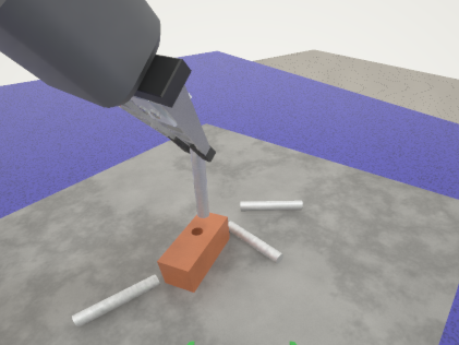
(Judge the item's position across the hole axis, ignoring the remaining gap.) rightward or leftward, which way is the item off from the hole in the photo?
rightward
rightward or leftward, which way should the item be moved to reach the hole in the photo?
leftward
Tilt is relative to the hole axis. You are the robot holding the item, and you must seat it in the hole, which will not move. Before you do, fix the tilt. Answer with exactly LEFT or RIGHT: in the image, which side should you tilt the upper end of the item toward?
LEFT
